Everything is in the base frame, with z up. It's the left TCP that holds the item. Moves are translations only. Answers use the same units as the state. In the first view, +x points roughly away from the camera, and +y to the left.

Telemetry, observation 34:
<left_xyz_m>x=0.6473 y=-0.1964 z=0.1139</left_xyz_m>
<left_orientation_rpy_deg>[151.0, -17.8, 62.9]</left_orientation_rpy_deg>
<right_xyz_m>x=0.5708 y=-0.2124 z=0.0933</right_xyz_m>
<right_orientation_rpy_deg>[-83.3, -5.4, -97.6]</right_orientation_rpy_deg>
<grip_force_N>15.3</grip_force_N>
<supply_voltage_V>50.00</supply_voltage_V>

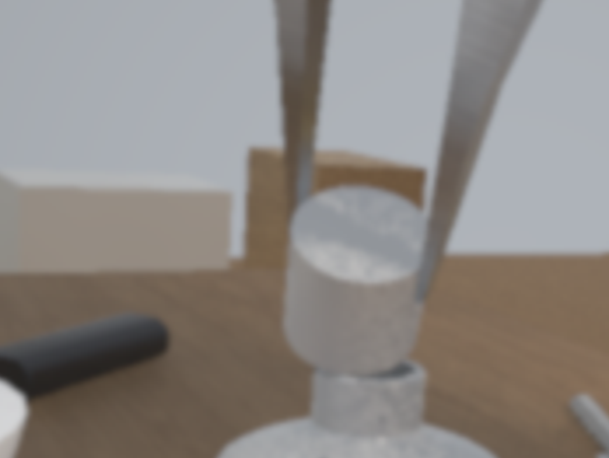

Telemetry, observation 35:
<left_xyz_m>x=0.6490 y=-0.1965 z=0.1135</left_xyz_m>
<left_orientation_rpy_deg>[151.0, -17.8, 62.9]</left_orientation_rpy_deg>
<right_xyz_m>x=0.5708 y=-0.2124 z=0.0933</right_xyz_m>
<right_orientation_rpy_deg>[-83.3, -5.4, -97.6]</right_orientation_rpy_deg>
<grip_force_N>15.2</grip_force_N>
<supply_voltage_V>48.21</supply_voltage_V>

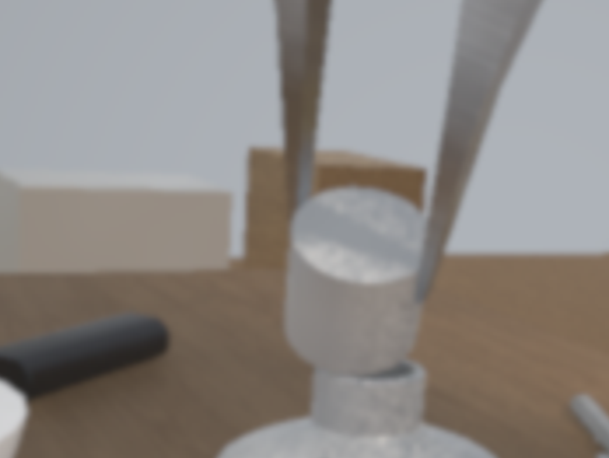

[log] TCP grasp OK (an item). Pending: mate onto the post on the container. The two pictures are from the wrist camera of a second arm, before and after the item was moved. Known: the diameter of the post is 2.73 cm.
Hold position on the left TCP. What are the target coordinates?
x=0.6490 y=-0.1965 z=0.1135

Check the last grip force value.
15.2 N

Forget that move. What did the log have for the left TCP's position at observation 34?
x=0.6473 y=-0.1964 z=0.1139
